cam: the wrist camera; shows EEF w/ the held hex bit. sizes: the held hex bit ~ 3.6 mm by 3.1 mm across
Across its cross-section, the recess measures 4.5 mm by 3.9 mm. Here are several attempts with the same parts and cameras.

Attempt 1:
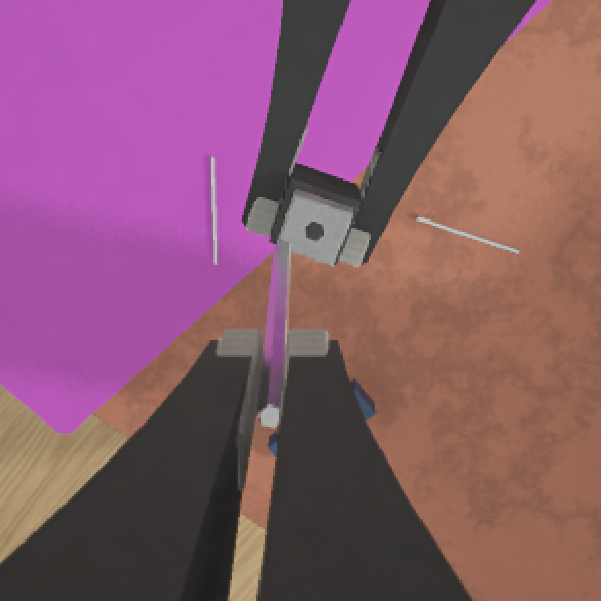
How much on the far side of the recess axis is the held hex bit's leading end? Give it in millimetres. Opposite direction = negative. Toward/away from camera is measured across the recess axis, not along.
+3.4

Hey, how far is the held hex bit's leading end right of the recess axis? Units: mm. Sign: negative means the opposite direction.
-6.1

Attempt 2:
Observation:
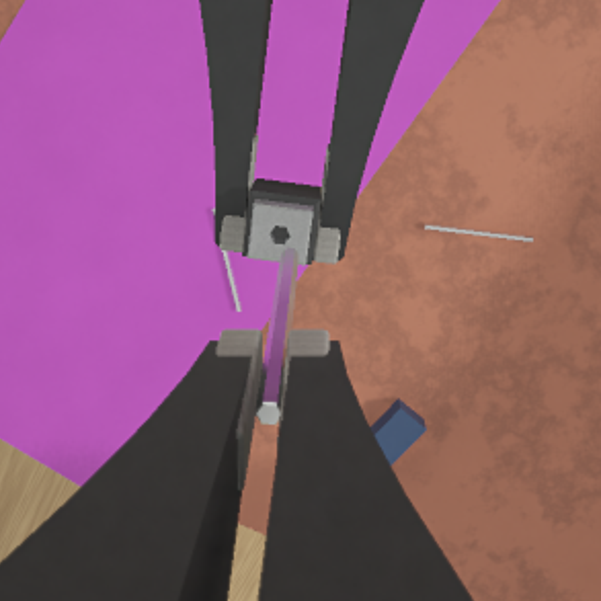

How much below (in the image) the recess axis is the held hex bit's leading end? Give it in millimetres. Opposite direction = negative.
+2.5

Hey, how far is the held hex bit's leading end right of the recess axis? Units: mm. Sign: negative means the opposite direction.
+2.4

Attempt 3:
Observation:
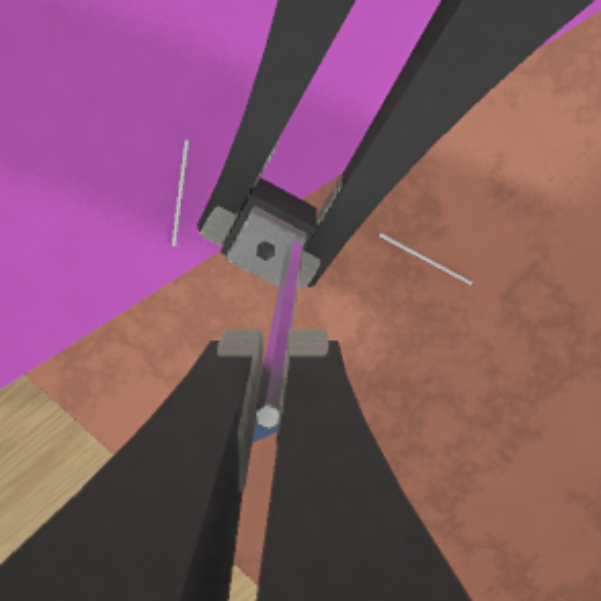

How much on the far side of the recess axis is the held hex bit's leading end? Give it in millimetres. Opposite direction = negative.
-2.8

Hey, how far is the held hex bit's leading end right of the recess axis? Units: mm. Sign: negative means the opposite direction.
+5.9
